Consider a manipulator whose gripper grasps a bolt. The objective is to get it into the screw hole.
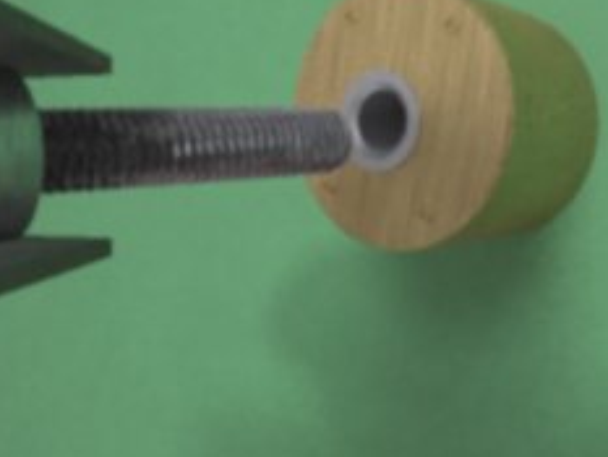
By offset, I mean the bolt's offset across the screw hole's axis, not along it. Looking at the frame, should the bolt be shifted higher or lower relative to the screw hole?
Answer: Higher
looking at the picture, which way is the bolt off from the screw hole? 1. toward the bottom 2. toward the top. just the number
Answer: 1
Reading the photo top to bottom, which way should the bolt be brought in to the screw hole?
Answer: Toward the top
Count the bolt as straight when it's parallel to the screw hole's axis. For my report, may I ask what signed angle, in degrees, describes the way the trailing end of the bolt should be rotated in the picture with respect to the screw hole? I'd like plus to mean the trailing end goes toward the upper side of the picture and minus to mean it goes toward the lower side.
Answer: +3°
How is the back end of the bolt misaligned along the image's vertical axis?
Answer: Tilted down
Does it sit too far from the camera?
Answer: No.
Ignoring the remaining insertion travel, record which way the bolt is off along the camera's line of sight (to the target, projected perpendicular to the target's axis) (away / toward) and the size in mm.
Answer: Toward, 3 mm
